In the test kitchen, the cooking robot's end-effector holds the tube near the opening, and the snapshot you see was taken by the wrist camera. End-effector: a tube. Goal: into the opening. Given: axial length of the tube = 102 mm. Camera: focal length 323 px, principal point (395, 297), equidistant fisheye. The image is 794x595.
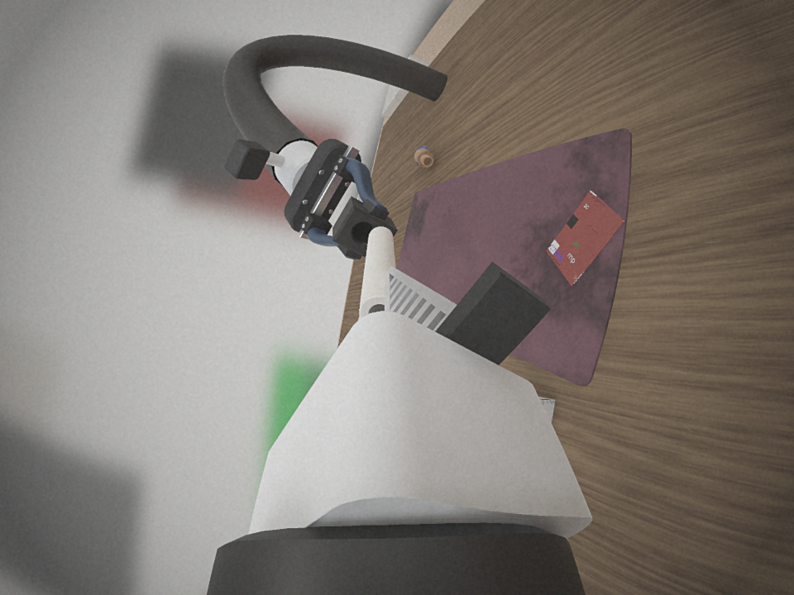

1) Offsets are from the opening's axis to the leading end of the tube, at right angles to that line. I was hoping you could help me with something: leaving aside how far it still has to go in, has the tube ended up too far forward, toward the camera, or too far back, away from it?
forward

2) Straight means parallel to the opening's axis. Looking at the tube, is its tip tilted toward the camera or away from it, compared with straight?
away

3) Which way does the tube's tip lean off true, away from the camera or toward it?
Away

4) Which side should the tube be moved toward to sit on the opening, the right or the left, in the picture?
left

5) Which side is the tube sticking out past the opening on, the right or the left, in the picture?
right

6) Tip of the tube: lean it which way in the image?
Left
